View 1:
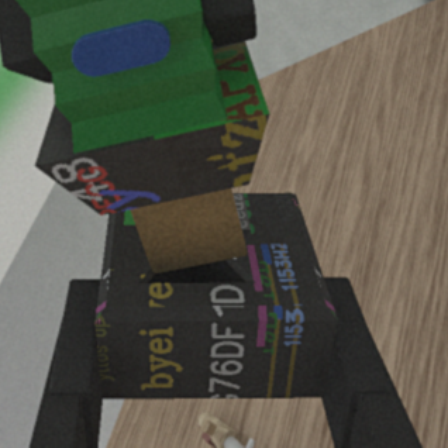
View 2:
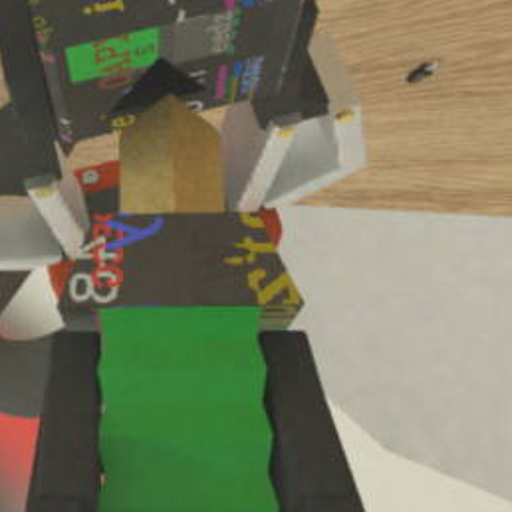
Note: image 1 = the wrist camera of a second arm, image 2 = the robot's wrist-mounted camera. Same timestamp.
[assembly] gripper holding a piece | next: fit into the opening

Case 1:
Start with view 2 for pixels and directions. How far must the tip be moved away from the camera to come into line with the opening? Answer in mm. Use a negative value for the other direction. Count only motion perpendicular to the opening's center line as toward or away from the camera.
-1.7
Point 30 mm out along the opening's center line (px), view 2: [207, 245]
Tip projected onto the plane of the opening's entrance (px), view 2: [162, 95]
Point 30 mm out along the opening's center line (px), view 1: [198, 135]
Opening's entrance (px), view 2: [159, 91]
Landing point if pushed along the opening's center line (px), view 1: [198, 264]
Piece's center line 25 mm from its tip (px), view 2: [174, 252]
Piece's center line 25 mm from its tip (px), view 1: [168, 145]
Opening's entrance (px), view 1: [195, 259]
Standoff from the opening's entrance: 4.9 mm
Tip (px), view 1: [198, 246]
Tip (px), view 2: [169, 118]
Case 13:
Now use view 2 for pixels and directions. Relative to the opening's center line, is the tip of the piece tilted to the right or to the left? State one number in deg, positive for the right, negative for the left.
13.8
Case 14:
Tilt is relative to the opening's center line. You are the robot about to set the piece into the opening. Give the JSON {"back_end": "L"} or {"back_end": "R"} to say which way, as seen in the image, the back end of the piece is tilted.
{"back_end": "L"}
